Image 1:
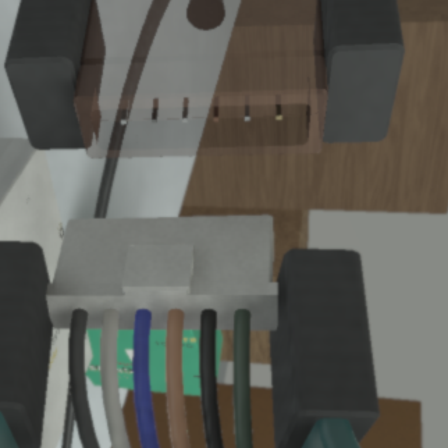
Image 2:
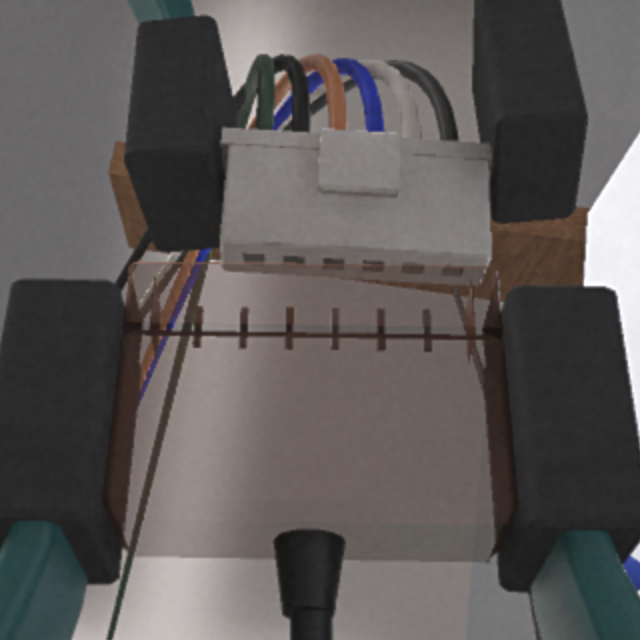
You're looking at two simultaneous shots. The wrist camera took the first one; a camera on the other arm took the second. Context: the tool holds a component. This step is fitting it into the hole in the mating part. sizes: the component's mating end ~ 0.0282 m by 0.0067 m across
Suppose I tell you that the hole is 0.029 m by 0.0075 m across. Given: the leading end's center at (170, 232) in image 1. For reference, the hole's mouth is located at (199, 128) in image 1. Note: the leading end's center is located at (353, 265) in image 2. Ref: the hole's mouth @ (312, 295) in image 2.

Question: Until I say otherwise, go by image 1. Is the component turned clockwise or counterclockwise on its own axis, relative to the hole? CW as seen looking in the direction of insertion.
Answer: Counterclockwise
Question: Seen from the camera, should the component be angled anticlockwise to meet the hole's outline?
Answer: No
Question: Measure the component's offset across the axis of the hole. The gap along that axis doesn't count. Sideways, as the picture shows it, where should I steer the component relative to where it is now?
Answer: Further right
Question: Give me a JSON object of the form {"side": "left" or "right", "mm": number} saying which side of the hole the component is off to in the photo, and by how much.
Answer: {"side": "left", "mm": 3}
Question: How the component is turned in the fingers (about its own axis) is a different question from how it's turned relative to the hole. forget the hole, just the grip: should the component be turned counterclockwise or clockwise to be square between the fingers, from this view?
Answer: clockwise
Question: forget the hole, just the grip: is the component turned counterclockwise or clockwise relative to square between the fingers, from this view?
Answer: counterclockwise
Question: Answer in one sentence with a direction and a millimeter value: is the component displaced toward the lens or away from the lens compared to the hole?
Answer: It is displaced 10 mm away from the lens.
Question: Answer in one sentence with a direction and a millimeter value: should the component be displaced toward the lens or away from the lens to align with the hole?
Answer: It should be displaced 10 mm toward the lens.
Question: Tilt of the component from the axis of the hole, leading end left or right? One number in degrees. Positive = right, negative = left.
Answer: +2
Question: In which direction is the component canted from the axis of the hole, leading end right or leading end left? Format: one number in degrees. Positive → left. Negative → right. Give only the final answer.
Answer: -2
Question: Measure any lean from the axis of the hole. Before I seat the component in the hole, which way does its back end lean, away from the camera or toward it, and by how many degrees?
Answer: Toward the camera, by 5 degrees.
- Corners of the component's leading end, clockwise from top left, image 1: (66, 217), (272, 213), (273, 247), (77, 250)
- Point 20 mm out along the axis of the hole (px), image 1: (193, 247)
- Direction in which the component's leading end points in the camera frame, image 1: [0.10, -0.80, 0.60]
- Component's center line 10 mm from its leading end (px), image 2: (355, 185)
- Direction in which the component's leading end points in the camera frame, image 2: [-0.05, 0.90, -0.43]
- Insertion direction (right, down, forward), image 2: [-0.02, 0.86, -0.51]
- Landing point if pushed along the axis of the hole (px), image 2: (354, 348)
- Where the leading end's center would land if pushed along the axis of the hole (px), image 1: (174, 177)
